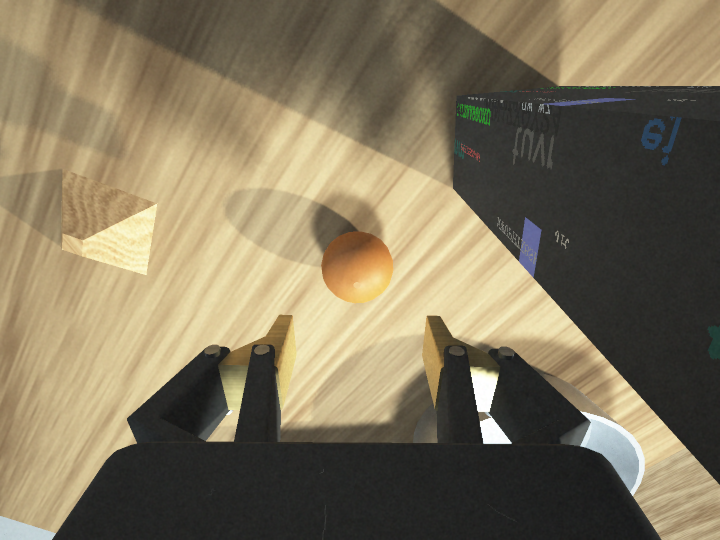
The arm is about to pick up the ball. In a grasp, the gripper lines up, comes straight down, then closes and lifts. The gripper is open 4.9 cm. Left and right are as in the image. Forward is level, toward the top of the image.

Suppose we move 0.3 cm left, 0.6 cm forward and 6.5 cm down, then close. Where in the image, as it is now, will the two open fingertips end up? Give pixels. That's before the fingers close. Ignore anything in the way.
(308, 250) and (399, 251)

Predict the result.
It's held firmly, and lifts cleanly.

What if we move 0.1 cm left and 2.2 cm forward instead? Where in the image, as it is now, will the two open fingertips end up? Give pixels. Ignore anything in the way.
(285, 284) and (426, 285)

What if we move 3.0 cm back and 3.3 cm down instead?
(311, 341) and (408, 341)

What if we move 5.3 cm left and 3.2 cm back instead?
(176, 396) and (292, 397)
